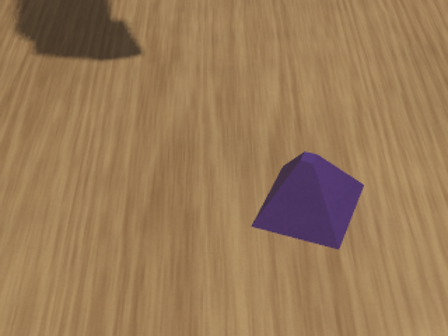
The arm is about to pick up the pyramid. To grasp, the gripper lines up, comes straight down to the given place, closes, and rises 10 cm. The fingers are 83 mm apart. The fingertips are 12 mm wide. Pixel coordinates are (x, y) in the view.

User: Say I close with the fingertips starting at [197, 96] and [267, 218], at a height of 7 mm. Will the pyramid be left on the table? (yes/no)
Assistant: yes
